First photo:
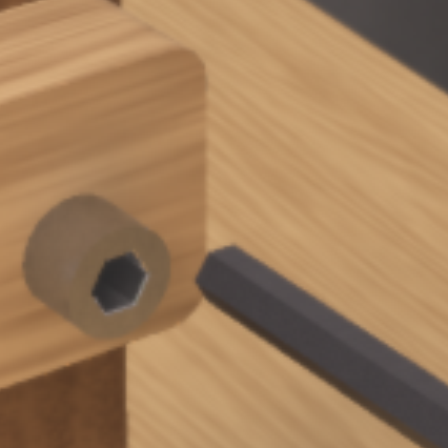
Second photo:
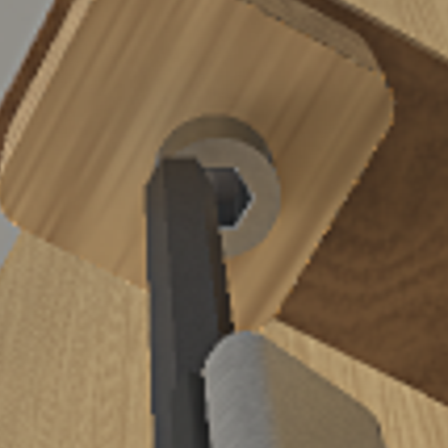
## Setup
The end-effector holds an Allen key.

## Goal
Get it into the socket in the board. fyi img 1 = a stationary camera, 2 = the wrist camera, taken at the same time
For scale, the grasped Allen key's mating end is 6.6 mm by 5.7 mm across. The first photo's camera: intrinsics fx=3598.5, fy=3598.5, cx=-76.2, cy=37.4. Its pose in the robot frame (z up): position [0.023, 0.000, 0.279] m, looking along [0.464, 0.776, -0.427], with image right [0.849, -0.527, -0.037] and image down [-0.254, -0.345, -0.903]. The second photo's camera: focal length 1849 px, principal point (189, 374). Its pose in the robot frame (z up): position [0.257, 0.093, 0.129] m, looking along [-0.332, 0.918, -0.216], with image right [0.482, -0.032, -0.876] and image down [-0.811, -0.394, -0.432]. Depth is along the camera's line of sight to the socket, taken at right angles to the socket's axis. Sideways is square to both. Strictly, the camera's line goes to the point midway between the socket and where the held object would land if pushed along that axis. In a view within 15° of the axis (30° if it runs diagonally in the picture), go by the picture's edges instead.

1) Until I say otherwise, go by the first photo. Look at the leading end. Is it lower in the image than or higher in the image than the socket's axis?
higher
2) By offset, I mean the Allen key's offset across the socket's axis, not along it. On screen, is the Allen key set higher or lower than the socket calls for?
higher
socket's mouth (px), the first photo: (120, 283)
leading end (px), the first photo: (218, 271)
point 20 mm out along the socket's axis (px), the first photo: (233, 362)
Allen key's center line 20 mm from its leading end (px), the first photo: (338, 352)
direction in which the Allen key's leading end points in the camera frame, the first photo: [-0.53, -0.35, 0.78]
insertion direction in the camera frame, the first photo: [-0.53, -0.35, 0.78]
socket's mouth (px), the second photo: (217, 199)
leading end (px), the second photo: (179, 185)
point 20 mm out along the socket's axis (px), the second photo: (227, 265)
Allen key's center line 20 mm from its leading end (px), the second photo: (185, 256)
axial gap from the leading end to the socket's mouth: 13.4 mm
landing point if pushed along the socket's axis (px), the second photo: (175, 145)
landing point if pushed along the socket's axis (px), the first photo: (142, 220)
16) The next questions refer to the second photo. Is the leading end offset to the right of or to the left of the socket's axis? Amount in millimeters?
3.6 mm left
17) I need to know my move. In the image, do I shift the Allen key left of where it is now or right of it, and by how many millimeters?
Right of it, 3.6 mm
